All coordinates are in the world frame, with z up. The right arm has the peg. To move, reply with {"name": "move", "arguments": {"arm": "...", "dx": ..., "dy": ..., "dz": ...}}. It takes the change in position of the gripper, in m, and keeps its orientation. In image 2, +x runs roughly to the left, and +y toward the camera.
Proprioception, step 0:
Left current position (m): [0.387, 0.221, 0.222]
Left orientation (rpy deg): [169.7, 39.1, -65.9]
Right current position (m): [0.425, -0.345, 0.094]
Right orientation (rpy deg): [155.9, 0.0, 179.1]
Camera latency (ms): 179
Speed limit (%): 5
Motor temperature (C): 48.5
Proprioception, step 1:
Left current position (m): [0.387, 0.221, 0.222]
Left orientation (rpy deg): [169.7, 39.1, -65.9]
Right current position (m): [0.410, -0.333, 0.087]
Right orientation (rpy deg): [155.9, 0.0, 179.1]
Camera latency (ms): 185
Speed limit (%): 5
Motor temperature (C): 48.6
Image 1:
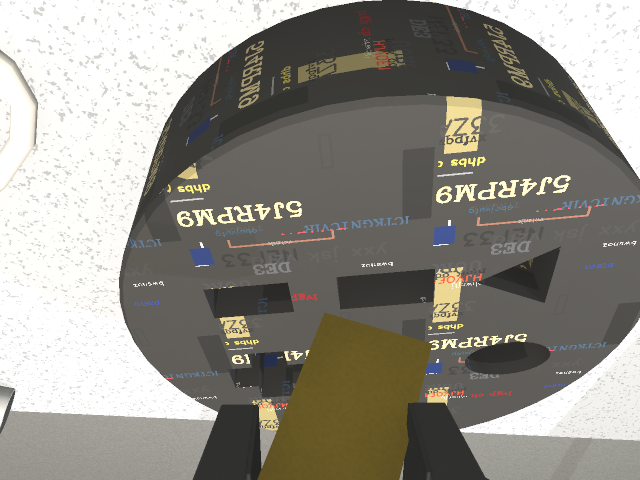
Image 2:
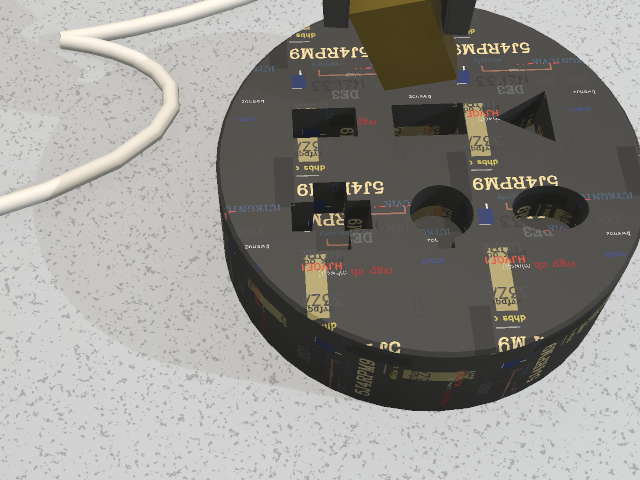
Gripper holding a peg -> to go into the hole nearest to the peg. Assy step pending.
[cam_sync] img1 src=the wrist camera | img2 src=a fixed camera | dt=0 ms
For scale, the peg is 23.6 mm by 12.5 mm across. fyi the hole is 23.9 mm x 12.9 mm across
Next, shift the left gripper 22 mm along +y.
{"name": "move", "arguments": {"arm": "left", "dx": 0.000, "dy": 0.022, "dz": 0.000}}
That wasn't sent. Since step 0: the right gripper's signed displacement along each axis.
[-0.015, 0.012, -0.007]
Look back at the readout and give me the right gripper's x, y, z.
[0.410, -0.333, 0.087]
